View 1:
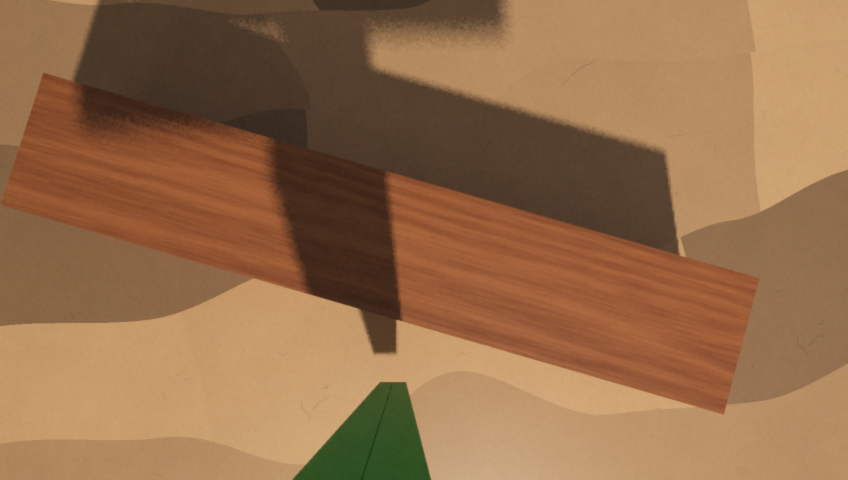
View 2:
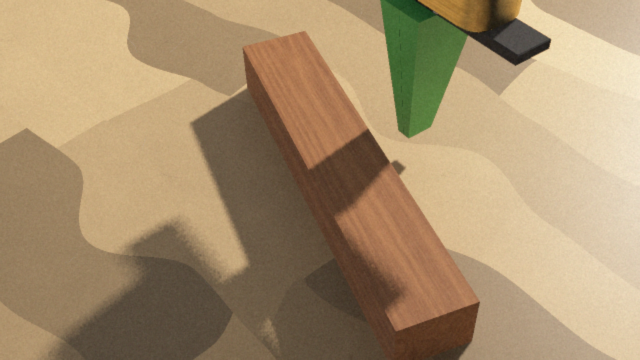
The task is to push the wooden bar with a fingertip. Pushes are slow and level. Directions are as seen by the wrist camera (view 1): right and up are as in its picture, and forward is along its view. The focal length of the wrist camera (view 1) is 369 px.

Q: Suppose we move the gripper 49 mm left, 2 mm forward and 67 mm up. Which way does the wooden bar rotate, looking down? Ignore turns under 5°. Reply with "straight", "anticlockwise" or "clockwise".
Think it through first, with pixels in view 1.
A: The push goes from (393, 405) to (246, 203).
In view 1, it goes mostly up.
The center of mass is at (385, 242).
The push's line passes left of the center of mass.
Pushing up, left of the center of mass, turns it clockwise.
Answer: clockwise
